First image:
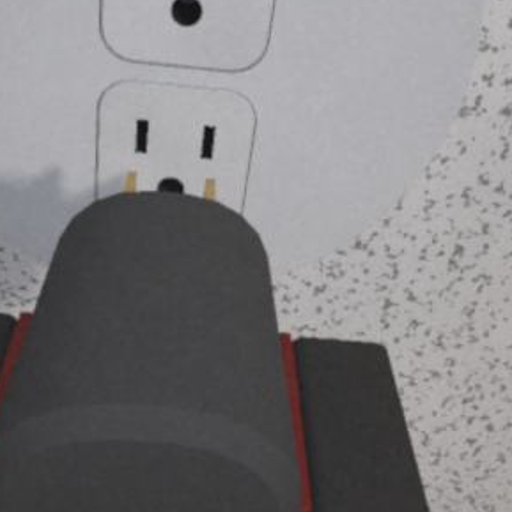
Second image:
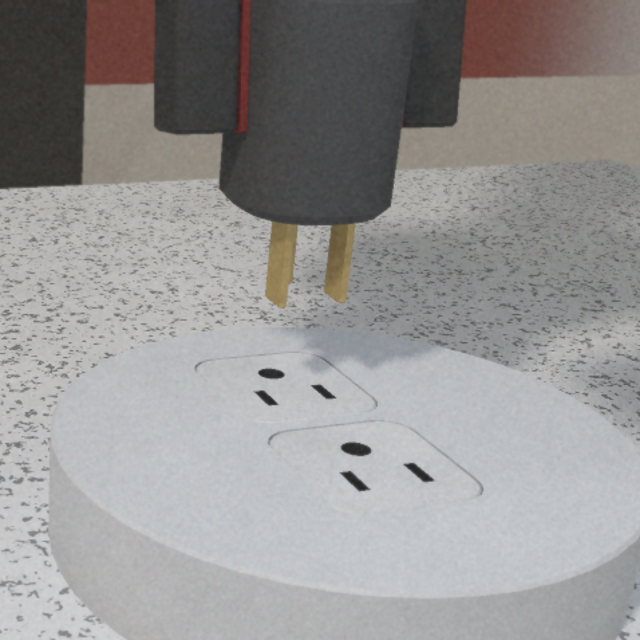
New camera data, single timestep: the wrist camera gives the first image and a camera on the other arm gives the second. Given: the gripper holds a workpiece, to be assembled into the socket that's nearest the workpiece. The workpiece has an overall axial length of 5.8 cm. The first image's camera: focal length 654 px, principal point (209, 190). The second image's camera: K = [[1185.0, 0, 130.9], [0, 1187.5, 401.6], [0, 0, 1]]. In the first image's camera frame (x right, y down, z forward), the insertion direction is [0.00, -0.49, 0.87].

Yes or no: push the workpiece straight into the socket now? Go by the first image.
Yes. It's lined up and straight, so slide it straight in.

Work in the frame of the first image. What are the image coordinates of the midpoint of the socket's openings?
(172, 163)

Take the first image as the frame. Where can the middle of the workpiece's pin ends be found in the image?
(167, 216)

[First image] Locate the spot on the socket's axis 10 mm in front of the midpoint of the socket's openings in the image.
(170, 188)

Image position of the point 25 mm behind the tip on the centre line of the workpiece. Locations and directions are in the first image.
(158, 312)

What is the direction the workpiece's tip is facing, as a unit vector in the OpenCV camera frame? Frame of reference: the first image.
[0.00, -0.49, 0.87]

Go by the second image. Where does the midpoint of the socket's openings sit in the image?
(283, 384)

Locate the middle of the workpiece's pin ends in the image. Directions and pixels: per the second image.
(293, 292)

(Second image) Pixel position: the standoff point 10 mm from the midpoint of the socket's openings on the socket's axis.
(288, 338)

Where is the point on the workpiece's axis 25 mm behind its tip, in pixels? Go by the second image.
(306, 165)

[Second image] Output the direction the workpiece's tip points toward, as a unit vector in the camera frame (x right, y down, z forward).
[-0.04, 0.91, 0.41]

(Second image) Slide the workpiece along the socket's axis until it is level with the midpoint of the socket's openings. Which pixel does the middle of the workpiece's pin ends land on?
(283, 384)

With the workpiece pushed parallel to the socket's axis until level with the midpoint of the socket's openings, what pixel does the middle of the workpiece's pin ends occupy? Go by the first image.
(172, 163)
